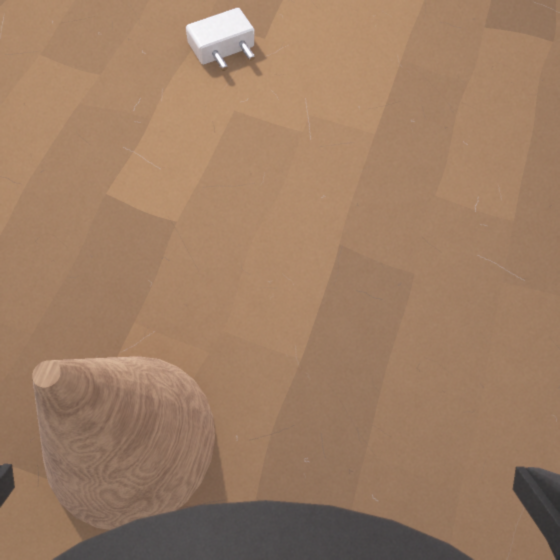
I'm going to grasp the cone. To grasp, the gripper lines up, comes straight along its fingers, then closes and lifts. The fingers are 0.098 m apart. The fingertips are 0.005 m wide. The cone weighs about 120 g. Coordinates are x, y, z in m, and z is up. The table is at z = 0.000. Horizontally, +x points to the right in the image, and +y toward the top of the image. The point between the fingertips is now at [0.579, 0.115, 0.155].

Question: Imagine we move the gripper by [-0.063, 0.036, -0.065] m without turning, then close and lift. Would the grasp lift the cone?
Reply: Yes

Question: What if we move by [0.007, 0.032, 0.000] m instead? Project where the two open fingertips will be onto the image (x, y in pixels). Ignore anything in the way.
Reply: [78, 322] and [521, 326]
